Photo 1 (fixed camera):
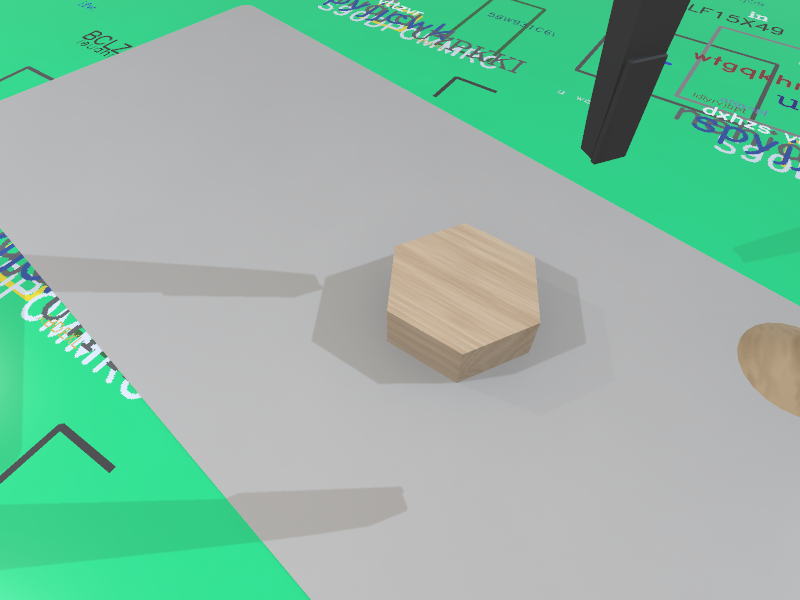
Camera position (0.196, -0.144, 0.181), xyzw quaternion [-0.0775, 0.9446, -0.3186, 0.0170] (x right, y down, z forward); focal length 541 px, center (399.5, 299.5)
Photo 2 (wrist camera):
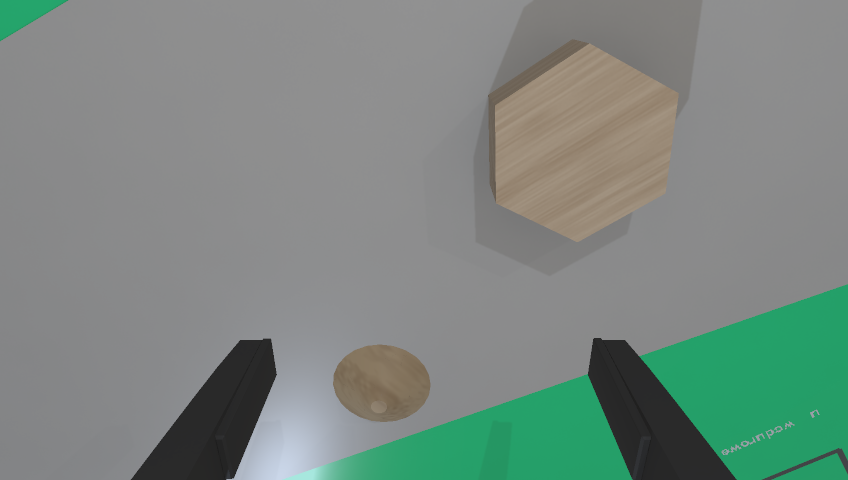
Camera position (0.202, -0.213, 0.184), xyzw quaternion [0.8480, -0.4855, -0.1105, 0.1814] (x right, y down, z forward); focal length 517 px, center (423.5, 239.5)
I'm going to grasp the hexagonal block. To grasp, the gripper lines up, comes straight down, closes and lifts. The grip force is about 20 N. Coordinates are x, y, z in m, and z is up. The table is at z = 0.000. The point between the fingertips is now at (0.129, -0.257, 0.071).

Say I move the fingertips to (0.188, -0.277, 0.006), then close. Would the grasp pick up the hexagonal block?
Yes.

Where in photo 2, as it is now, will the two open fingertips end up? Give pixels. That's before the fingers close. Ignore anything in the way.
(447, 143) and (690, 142)

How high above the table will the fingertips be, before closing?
0.006 m

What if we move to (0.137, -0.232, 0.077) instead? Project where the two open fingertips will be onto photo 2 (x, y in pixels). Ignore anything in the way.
(187, 304) and (536, 304)

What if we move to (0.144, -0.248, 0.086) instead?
(247, 333) and (618, 332)
